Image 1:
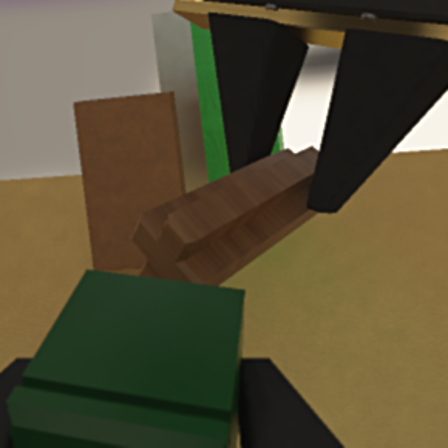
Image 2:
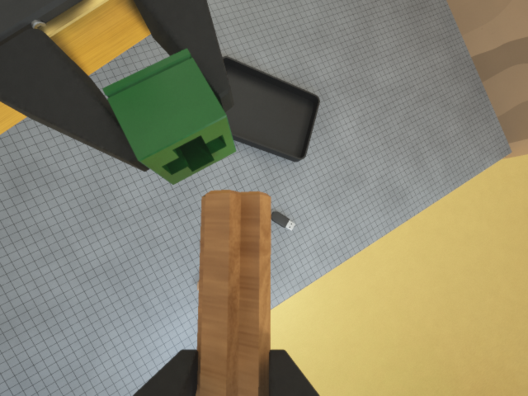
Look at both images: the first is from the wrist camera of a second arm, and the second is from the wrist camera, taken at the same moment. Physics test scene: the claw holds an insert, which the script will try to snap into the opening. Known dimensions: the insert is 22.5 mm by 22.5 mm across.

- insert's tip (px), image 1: (161,261)
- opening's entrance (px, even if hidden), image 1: (165,343)
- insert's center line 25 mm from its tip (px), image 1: (224,224)
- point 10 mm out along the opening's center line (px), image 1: (176,306)
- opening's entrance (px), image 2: (196,155)
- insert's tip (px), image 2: (236,193)
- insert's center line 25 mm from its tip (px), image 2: (234,267)
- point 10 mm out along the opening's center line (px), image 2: (208,178)
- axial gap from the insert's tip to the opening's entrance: 0.0205 m
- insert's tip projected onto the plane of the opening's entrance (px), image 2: (209,145)
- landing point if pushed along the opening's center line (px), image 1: (135,327)
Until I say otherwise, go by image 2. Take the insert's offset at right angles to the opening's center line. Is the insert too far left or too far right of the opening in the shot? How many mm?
Right, 5.9 mm
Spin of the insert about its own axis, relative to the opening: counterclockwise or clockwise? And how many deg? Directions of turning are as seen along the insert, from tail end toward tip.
25.8° counterclockwise
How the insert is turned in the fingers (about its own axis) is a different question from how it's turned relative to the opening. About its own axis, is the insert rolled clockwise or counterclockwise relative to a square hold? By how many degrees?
25.0° counterclockwise
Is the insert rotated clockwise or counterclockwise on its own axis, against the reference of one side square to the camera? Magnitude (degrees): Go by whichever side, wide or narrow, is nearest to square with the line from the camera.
30.4° counterclockwise
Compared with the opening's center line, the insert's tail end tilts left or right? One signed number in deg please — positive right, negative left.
-29.7
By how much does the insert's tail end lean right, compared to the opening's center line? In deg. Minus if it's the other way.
-29.7
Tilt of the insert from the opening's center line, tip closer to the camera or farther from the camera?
closer
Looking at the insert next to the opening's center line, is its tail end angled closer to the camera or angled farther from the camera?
farther
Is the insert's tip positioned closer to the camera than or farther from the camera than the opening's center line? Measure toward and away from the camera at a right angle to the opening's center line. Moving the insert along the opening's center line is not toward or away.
closer
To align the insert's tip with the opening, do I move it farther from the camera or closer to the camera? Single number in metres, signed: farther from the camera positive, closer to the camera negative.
0.0030
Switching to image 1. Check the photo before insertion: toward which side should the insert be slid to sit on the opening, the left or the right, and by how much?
The right, 6.5 mm
